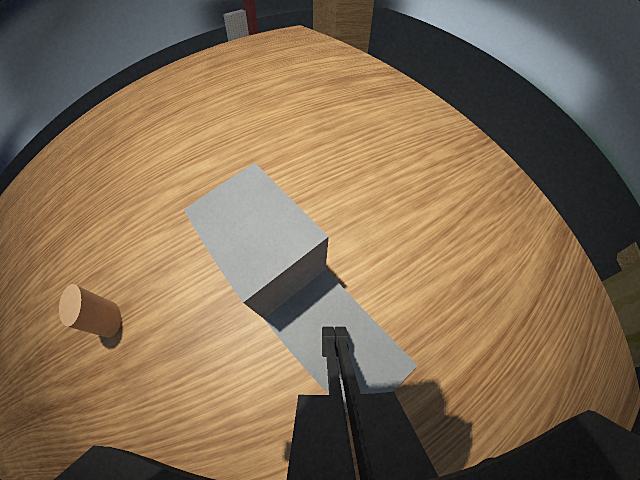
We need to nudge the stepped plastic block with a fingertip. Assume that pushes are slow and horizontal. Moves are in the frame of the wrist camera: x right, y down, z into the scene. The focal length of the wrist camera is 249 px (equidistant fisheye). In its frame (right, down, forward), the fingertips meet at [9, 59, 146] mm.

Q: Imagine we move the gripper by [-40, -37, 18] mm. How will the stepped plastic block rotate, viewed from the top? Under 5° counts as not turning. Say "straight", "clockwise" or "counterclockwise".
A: straight

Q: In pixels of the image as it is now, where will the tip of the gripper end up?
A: [272, 273]
